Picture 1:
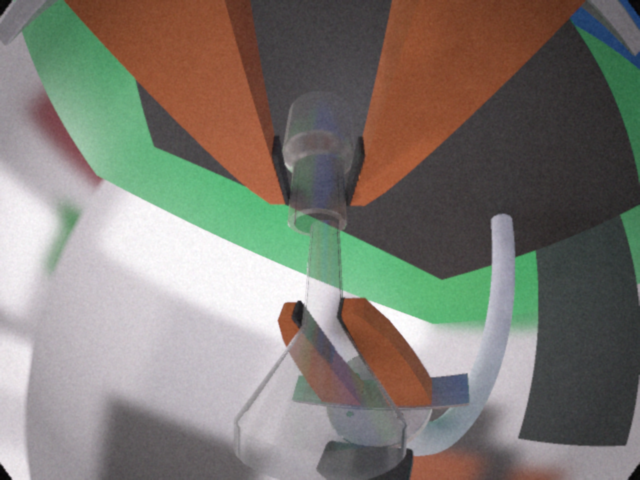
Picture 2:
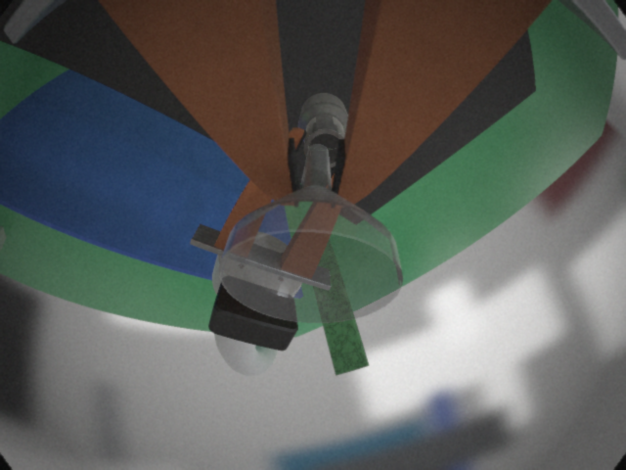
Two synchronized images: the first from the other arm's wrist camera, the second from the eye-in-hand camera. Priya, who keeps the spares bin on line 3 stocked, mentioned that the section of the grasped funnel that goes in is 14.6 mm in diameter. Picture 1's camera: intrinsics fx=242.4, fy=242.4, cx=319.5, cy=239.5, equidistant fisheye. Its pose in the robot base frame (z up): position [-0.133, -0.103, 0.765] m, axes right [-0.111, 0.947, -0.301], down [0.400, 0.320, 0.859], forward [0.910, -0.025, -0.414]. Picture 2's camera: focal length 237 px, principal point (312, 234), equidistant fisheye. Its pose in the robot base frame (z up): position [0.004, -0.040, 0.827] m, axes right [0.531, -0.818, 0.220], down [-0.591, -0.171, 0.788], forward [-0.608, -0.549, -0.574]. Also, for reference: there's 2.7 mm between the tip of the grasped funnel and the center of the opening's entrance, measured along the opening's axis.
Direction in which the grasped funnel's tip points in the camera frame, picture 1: [0.03, -0.88, 0.47]
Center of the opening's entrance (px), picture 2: (325, 149)

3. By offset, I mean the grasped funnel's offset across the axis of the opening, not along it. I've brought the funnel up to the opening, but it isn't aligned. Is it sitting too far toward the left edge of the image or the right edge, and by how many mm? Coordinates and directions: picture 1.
The right edge, 3.5 mm
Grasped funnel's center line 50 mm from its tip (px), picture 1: (322, 355)

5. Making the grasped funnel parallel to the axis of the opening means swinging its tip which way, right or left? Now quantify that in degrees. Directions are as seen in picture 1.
Left, 1 degree
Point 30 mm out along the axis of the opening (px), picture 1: (315, 294)

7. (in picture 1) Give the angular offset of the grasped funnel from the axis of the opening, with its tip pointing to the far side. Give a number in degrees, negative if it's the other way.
4
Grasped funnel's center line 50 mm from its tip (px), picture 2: (314, 214)

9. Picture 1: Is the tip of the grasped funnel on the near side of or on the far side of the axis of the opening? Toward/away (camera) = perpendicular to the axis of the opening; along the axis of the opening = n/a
Near side
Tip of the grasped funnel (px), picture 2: (318, 153)
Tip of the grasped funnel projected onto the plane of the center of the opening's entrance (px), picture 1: (325, 221)
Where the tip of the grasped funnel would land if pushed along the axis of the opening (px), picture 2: (318, 151)
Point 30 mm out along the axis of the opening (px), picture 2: (327, 176)
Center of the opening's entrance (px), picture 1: (317, 224)
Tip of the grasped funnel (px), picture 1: (325, 227)
